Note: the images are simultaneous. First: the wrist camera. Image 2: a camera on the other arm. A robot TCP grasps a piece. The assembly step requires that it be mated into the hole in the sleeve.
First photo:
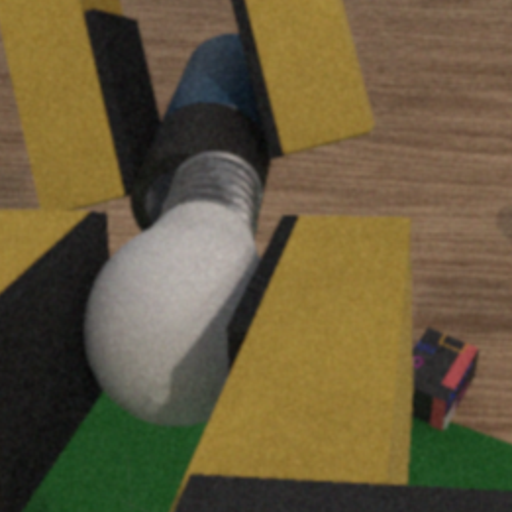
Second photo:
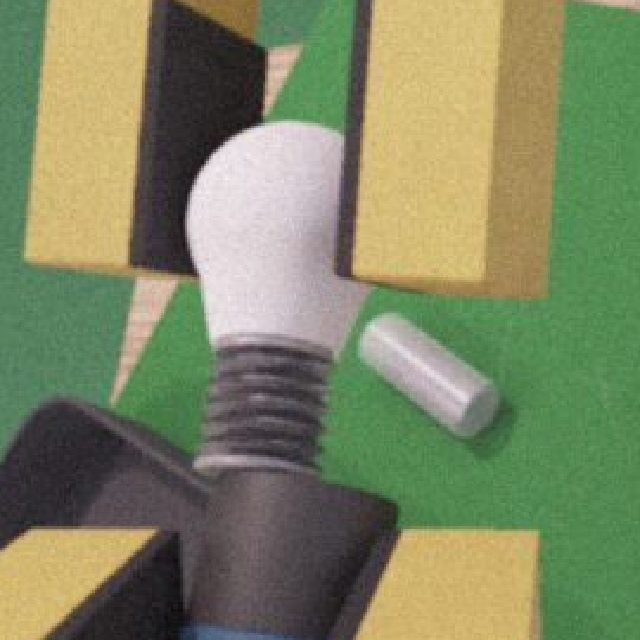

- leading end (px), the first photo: [217, 188]
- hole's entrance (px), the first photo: [194, 208]
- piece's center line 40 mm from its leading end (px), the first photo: [166, 388]
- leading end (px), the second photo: [257, 477]
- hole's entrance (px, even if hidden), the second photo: [308, 494]
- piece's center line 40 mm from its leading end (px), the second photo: [304, 140]
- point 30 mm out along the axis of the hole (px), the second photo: [356, 242]
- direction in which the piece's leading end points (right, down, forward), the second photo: [-0.08, 0.94, -0.33]
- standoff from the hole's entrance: 0.6 mm
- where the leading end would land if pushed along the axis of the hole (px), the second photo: [256, 482]
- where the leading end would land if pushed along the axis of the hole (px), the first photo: [218, 186]
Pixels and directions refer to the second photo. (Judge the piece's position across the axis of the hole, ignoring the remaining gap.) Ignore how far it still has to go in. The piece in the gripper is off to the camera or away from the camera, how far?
To the camera, 1.6 mm.
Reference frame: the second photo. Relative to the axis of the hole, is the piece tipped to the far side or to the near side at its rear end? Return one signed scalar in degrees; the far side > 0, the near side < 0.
-1
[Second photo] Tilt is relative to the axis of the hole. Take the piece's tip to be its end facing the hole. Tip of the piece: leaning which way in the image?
Right
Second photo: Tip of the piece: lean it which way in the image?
Left
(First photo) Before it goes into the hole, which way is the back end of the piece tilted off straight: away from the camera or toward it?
The back end is tilted 4° toward the camera.
